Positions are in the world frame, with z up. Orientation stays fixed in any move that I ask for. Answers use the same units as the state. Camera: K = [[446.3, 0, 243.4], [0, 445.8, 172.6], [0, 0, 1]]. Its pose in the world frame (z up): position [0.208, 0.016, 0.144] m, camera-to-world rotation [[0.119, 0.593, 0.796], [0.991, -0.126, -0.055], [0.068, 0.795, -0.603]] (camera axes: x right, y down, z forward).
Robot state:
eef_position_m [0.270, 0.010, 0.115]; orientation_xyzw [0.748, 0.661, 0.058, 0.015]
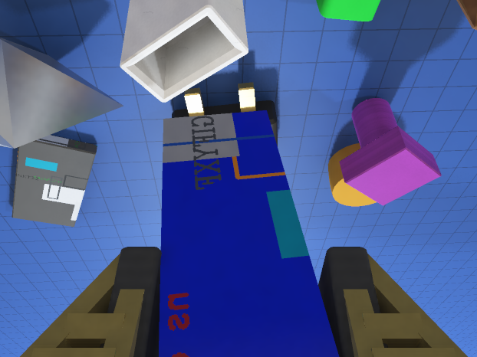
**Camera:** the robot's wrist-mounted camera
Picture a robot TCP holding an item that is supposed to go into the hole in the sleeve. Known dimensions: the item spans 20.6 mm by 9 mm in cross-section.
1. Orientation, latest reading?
[0.748, 0.661, 0.058, 0.015]

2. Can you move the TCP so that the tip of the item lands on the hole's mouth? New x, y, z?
[0.269, 0.003, 0.091]
